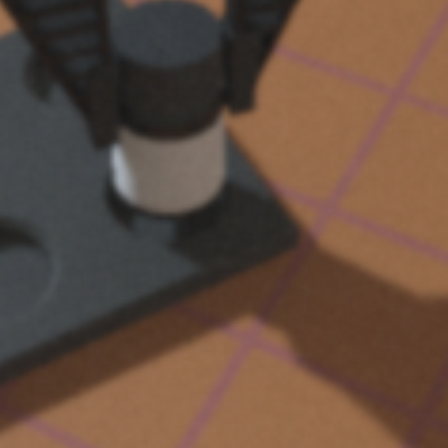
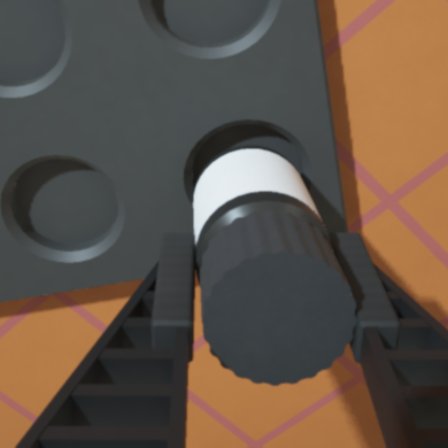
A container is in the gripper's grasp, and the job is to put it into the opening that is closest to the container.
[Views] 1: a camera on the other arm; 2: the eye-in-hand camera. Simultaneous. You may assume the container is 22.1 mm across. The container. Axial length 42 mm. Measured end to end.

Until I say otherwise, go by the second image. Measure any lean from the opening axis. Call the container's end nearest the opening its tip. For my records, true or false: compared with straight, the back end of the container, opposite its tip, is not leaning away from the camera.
True
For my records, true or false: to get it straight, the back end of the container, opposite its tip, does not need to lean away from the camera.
False
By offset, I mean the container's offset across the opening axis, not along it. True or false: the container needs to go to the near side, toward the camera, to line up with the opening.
True
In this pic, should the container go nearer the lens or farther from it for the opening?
Nearer
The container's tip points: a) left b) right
a
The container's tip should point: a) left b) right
b
